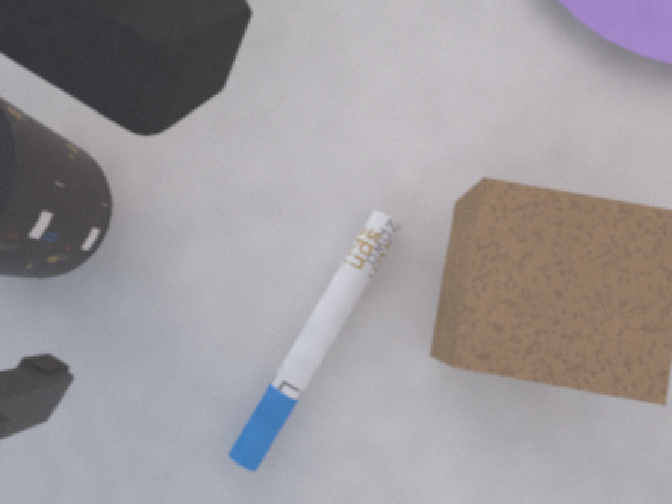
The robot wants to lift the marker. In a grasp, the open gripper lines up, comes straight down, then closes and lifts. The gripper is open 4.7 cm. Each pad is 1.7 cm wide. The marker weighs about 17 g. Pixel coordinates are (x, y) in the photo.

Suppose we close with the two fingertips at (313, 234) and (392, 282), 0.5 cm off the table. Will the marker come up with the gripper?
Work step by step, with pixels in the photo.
Way in: clear.
The fingers overlap it by 1.1 cm from their tips.
Width at the pads: 1.6 cm
Once gripped, the pads press on it head-on.
Weight: about 17 g
Center of mass: (315, 339), 4.4 cm horizontally from the middle of where it's gripped
The pads can hold that.
Answer: Yes
